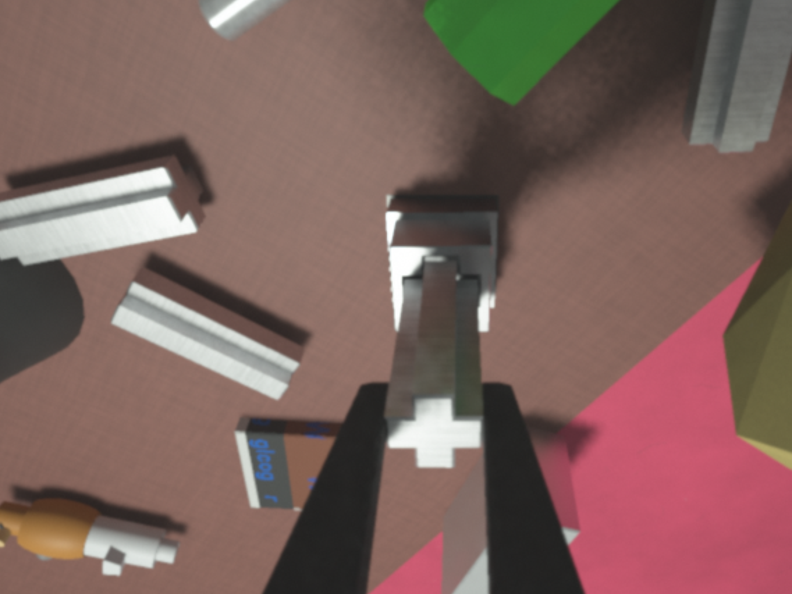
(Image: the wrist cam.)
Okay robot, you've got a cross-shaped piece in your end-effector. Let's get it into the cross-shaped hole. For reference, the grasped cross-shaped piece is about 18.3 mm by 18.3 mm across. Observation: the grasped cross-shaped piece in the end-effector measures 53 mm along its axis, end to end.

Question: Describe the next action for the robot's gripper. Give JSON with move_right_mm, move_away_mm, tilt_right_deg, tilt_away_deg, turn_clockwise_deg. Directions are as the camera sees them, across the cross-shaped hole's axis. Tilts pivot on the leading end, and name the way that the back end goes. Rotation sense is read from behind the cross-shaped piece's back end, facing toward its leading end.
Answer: {"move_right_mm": 0.0, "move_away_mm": 0.0, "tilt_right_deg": 0, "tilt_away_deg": 0, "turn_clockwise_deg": 0}
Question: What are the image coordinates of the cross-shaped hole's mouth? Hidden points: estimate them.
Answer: [441, 291]
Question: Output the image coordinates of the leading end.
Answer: [441, 291]
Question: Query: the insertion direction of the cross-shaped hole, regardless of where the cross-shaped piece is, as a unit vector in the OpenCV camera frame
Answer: [0.02, -0.57, 0.82]
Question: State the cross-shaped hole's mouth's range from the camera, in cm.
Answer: 16.5 cm
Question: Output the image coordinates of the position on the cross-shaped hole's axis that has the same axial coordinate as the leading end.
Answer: [441, 291]
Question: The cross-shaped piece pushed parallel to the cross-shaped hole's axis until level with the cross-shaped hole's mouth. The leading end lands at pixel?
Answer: [441, 291]
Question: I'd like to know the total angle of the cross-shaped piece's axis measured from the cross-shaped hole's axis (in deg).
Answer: 0°
